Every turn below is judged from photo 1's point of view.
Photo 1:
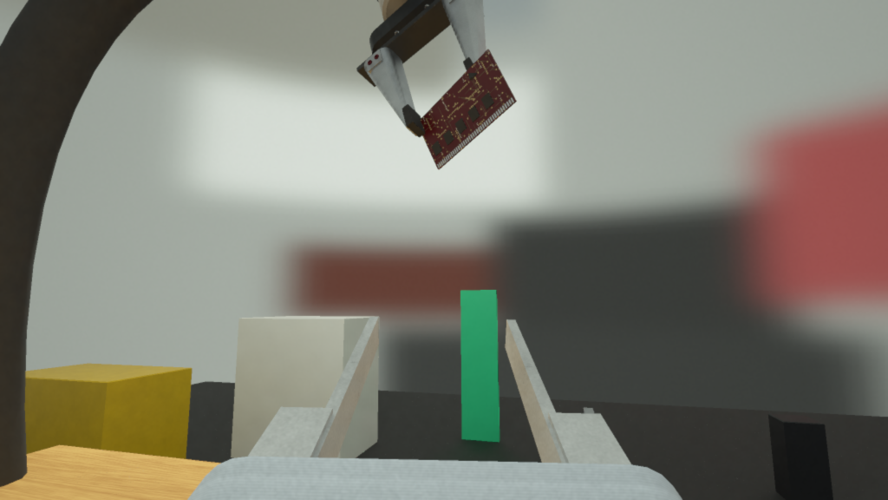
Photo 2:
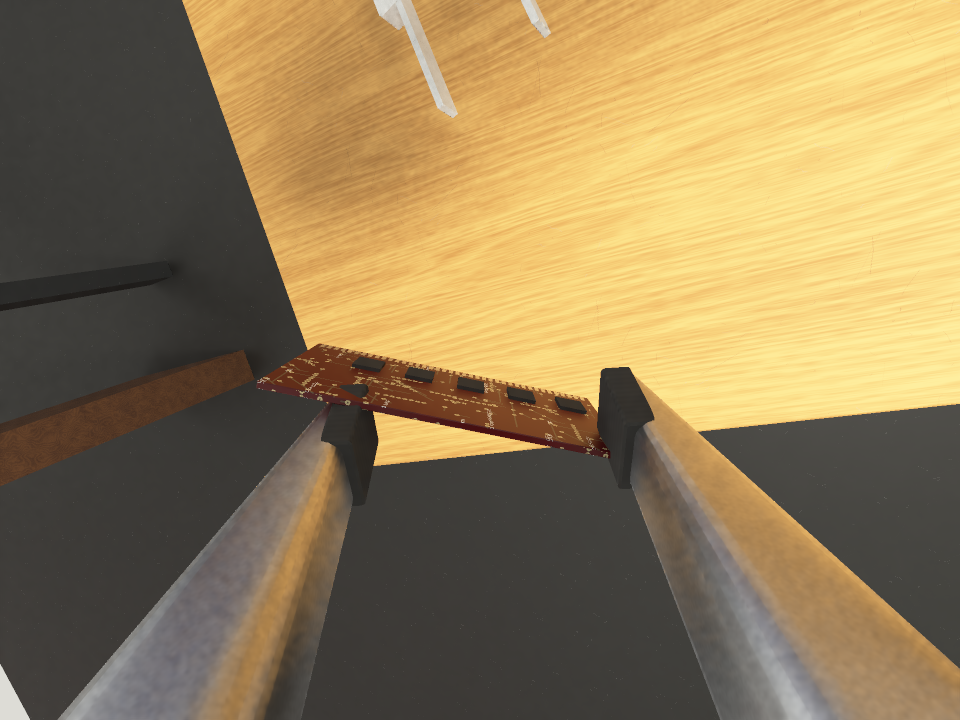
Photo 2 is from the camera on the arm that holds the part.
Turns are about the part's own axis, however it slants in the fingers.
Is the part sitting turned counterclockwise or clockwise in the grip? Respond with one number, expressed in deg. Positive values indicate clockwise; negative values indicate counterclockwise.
-16
